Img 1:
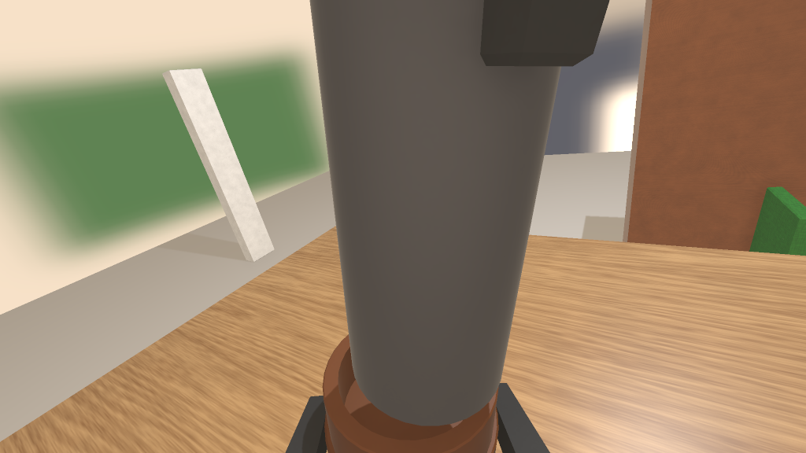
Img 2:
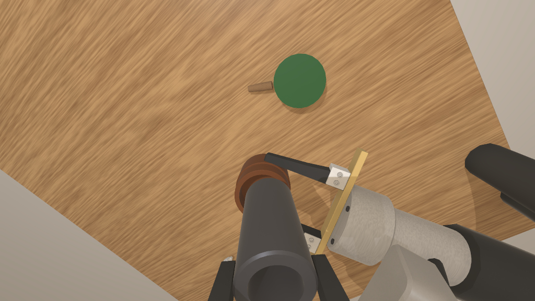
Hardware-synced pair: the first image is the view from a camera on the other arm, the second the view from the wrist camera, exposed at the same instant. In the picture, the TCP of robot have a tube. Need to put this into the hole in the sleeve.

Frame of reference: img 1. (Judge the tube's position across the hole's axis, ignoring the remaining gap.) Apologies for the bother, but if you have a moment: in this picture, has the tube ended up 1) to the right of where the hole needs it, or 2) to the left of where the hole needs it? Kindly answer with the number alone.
1
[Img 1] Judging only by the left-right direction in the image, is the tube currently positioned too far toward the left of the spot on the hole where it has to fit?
No
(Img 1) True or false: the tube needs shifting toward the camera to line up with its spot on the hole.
False
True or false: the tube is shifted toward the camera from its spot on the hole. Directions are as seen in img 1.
True
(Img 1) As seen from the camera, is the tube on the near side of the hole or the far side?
near
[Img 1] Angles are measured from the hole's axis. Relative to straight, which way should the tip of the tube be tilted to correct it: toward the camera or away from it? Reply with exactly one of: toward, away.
toward
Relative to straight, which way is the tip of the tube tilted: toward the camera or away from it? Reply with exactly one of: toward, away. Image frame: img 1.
away
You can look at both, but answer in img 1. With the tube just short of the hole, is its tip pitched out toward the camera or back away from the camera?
Back away from the camera
